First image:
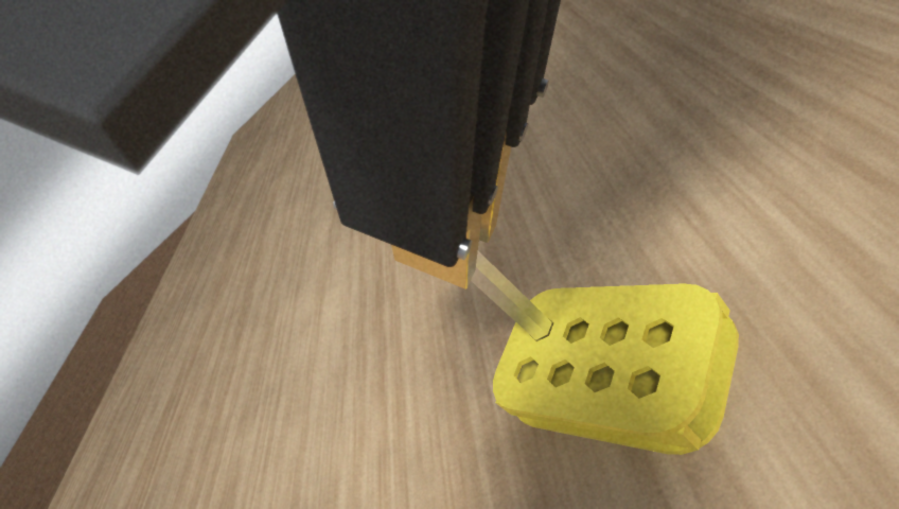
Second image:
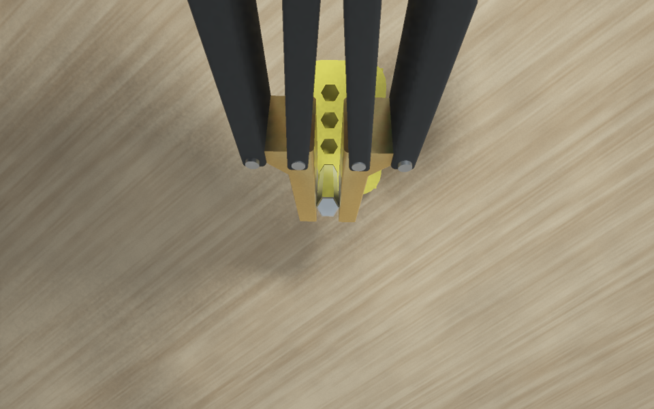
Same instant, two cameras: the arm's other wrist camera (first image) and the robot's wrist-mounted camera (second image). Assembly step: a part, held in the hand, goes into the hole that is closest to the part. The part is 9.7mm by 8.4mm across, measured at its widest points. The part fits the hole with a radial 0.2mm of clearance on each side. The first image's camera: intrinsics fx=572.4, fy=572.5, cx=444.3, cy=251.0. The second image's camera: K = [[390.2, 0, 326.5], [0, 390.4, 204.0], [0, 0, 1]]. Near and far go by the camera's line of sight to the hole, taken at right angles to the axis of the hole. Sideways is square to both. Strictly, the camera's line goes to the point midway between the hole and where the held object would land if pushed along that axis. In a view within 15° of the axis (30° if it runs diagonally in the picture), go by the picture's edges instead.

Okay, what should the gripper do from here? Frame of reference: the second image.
It's lined up and straight, so guide it straight in.
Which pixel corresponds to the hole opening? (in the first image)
(541, 329)
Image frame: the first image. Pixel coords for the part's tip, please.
(541, 328)
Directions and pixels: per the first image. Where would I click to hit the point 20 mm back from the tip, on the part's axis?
(508, 297)
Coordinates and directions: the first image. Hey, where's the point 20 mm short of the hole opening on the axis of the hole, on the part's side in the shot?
(508, 297)
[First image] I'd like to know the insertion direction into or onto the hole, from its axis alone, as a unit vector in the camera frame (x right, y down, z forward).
[0.64, 0.59, 0.49]
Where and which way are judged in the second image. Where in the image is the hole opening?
(328, 171)
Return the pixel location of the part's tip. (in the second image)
(328, 171)
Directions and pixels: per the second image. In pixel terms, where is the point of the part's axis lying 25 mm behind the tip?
(328, 182)
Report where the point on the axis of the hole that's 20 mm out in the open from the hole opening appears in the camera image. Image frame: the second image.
(328, 179)
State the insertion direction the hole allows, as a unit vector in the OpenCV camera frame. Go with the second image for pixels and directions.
[0.01, -0.29, 0.96]
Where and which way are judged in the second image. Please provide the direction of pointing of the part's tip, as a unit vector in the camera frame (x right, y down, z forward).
[0.01, -0.29, 0.96]
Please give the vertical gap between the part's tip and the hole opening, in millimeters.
0.2
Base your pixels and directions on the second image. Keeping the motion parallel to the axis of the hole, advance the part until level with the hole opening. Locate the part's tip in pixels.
(328, 171)
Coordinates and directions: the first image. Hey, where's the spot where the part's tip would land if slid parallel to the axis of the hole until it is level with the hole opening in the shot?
(541, 329)
